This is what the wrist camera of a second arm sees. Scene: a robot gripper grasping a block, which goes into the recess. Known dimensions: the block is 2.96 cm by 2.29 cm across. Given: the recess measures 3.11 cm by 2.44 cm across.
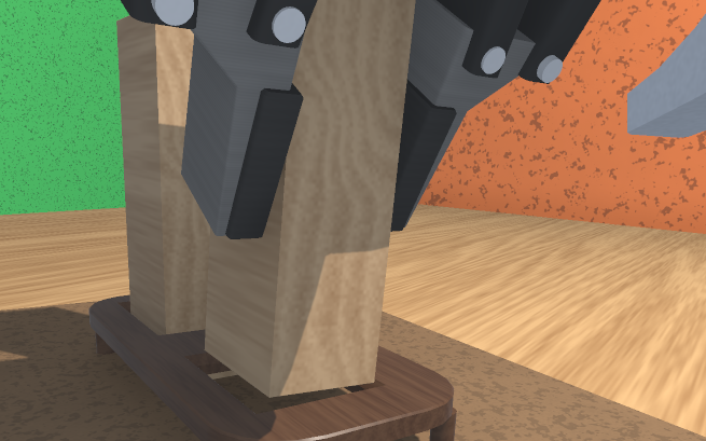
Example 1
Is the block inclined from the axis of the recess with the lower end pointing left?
Yes
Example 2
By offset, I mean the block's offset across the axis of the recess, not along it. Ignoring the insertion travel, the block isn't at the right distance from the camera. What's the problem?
It's too close to the camera.
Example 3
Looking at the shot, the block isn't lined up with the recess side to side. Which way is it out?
Right
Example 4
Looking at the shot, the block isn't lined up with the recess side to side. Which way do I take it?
Left
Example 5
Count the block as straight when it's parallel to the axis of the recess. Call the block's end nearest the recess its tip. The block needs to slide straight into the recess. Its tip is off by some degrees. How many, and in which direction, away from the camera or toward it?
2 degrees, toward the camera.
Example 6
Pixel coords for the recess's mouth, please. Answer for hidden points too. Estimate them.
(281, 370)
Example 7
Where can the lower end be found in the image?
(286, 366)
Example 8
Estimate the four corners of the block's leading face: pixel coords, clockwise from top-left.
(204, 350), (299, 342), (374, 382), (269, 398)
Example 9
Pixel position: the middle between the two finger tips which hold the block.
(300, 201)
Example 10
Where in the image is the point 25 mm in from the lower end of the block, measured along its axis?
(295, 244)
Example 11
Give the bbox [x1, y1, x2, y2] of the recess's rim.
[196, 341, 372, 407]
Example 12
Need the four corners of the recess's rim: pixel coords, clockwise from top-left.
(196, 357), (295, 341), (372, 383), (261, 407)
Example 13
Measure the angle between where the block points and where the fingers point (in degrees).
31 deg
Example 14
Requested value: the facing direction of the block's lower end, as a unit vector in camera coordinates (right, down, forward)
[-0.11, 0.97, 0.21]
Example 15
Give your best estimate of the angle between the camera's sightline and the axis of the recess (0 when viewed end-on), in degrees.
70 deg
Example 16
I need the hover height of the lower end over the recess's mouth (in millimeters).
2 mm
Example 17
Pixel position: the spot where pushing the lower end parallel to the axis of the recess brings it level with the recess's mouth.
(286, 374)
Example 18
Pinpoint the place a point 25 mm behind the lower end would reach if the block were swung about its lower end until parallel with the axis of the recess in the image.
(288, 244)
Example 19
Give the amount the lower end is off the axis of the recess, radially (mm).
3 mm
